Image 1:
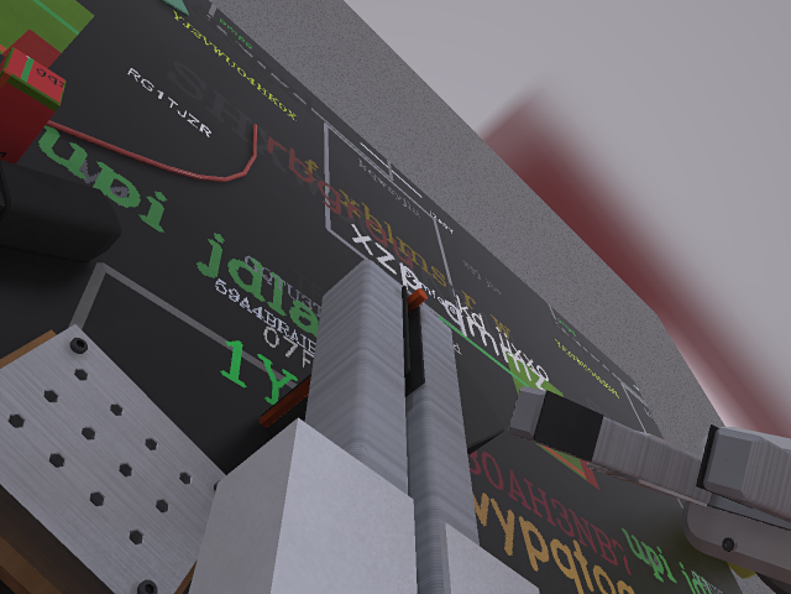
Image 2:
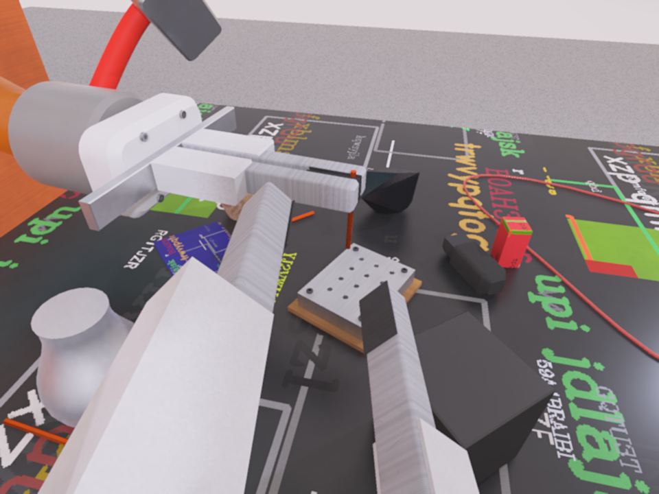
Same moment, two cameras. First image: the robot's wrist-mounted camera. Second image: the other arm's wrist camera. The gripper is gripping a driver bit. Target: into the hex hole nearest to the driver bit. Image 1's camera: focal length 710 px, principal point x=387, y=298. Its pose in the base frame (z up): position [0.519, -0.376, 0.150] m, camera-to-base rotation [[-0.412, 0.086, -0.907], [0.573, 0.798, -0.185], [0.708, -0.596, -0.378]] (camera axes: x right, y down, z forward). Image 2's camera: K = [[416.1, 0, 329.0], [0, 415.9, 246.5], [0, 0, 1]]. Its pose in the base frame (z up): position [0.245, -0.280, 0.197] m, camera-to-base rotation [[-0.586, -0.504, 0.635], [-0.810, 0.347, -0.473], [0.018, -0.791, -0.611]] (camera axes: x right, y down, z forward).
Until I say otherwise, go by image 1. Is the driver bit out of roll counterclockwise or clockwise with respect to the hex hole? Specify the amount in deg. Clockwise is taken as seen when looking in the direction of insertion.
Can't tell exactly from this view: probably between 1° counterclockwise and 32° counterclockwise. A closer look or another angle would help.
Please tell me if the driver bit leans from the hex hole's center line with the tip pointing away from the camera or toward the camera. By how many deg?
Toward, 1°
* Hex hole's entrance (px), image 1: x=162, y=505
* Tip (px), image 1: x=263, y=422
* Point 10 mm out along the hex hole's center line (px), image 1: x=187, y=485
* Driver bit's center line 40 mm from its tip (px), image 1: x=391, y=318
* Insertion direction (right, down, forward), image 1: [-0.71, 0.60, 0.38]
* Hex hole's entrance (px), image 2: x=345, y=297
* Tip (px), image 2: x=348, y=248
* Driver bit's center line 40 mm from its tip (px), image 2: x=352, y=186
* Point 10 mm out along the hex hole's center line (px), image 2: x=346, y=285
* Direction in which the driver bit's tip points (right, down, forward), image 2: [-0.03, 0.78, 0.63]
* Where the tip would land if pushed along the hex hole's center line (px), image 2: x=345, y=297
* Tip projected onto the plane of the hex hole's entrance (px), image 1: x=163, y=505
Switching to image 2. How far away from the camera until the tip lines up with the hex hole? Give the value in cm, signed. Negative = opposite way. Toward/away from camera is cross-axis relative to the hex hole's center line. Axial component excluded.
0.01
